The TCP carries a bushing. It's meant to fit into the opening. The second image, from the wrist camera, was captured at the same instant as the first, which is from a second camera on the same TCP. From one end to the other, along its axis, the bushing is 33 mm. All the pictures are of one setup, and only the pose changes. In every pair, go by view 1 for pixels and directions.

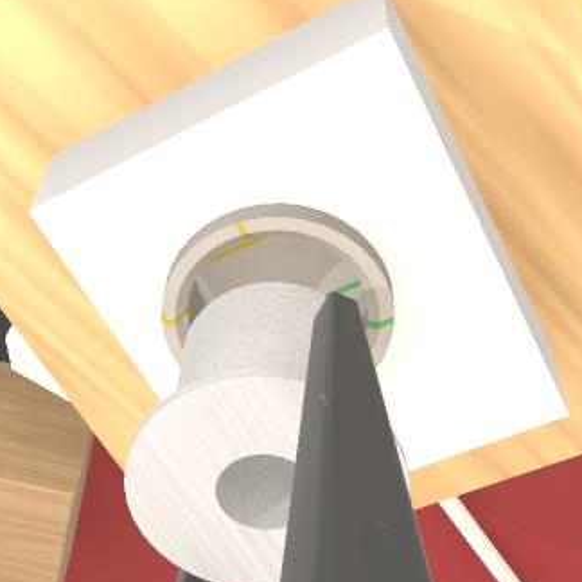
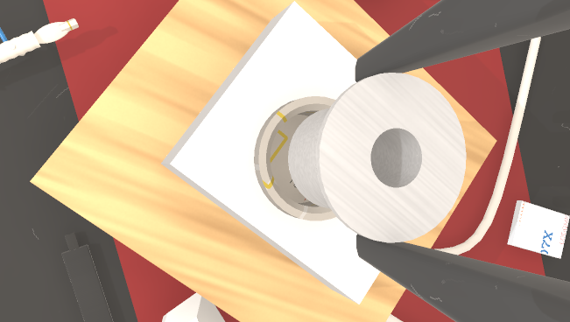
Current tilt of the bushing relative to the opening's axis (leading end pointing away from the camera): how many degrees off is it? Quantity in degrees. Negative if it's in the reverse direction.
0
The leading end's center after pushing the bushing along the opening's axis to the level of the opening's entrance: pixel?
[276, 321]

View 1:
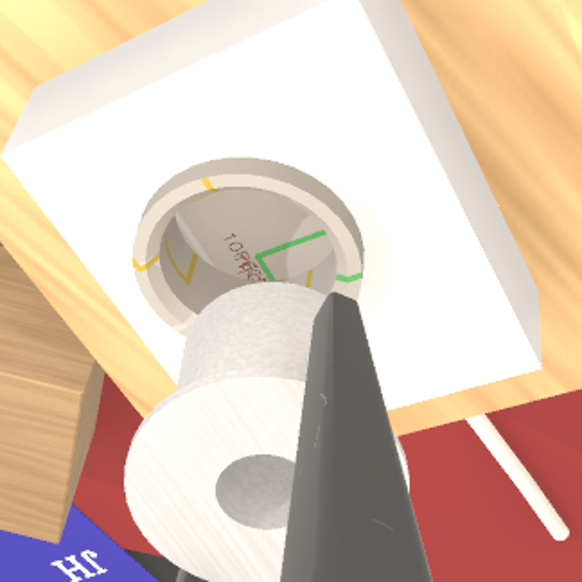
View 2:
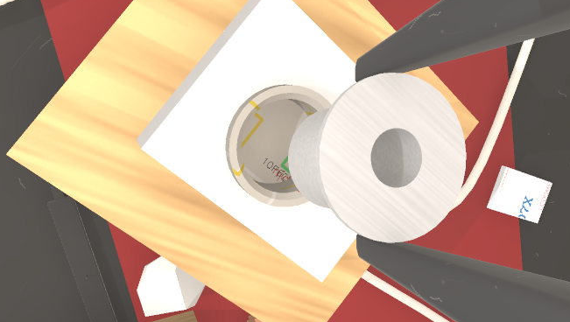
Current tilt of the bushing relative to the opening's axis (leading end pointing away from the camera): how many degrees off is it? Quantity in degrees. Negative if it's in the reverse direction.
9
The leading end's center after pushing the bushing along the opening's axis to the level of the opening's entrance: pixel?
[285, 292]

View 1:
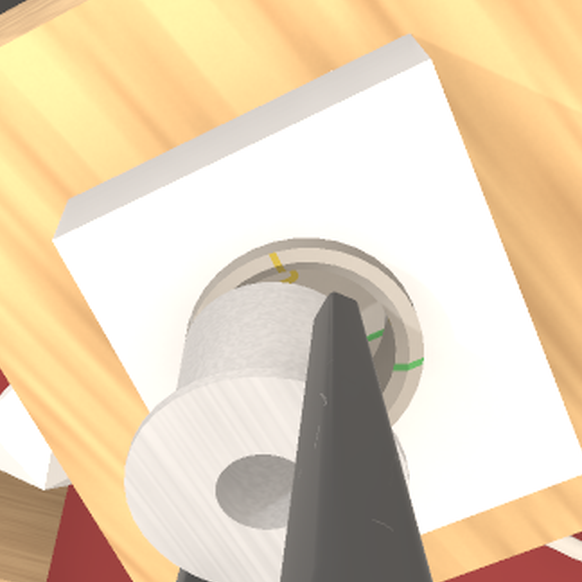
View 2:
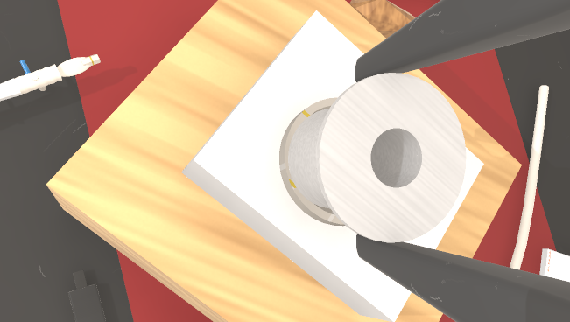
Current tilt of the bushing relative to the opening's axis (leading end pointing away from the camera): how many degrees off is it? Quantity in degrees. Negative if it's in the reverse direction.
-9
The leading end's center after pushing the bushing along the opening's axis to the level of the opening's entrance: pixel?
[272, 350]

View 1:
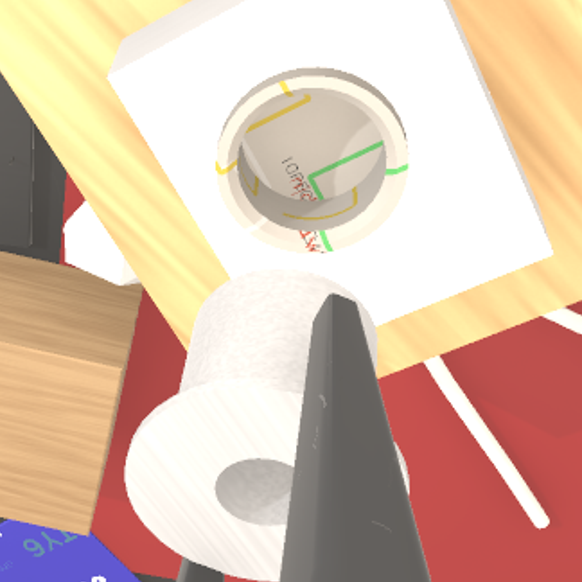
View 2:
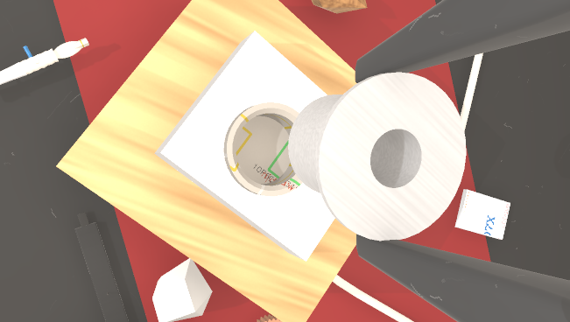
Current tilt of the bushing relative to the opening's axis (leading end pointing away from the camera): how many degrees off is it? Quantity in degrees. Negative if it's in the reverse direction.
-7
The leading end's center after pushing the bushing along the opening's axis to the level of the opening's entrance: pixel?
[294, 162]

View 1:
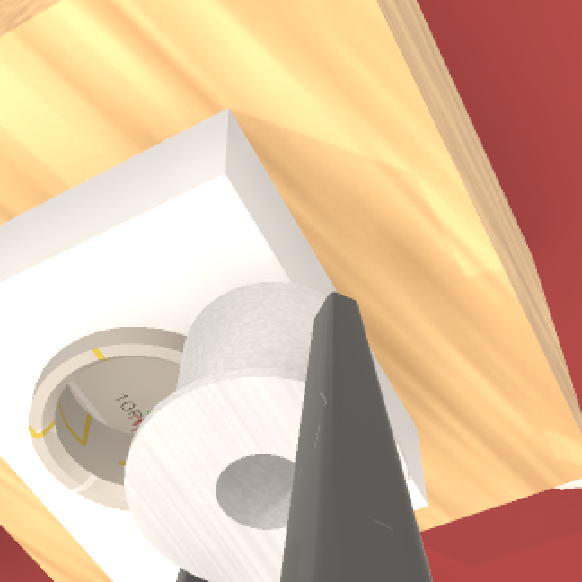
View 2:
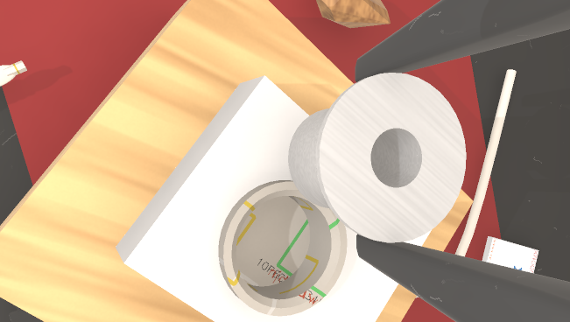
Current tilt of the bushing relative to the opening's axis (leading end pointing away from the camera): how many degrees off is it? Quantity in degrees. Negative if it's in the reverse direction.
3
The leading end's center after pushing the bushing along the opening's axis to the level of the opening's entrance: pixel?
[273, 350]
